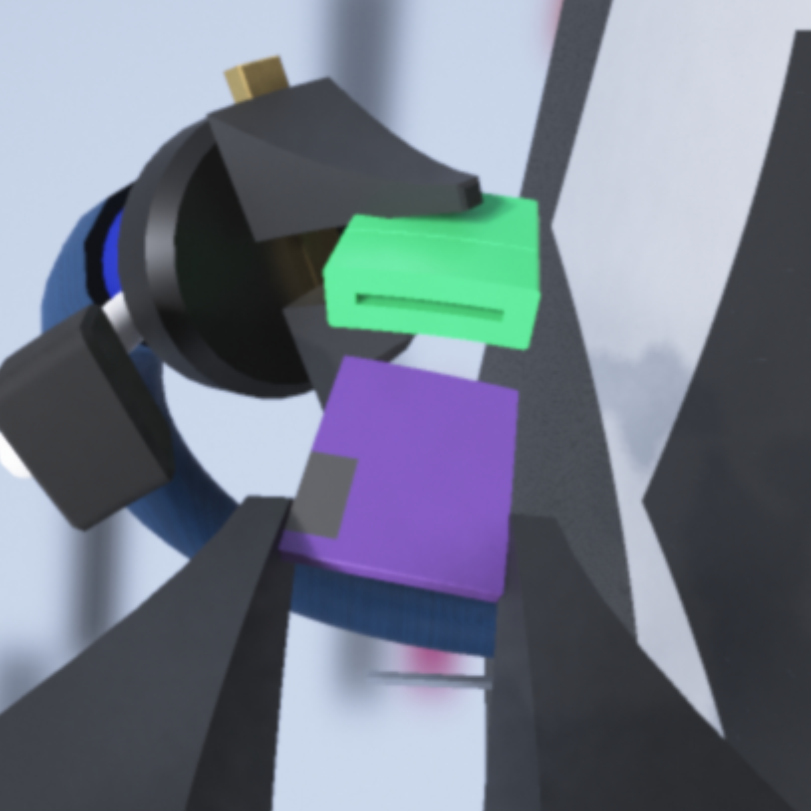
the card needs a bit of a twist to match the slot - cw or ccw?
ccw
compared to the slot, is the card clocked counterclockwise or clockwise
clockwise
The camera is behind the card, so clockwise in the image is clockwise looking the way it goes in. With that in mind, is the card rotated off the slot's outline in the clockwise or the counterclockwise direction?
It's rotated off in the clockwise direction.
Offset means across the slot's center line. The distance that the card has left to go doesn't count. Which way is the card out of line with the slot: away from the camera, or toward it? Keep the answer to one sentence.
It is out of line toward the camera.
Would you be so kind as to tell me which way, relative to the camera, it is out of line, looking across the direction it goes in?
Toward the camera
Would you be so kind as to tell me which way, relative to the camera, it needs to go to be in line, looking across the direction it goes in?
Away from the camera
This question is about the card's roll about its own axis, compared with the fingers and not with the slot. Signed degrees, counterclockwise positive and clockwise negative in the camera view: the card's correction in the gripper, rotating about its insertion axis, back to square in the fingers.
5°
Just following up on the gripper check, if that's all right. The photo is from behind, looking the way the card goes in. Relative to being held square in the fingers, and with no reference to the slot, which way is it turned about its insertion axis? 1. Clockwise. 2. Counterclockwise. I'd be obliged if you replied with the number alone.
1
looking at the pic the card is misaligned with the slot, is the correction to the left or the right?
to the left
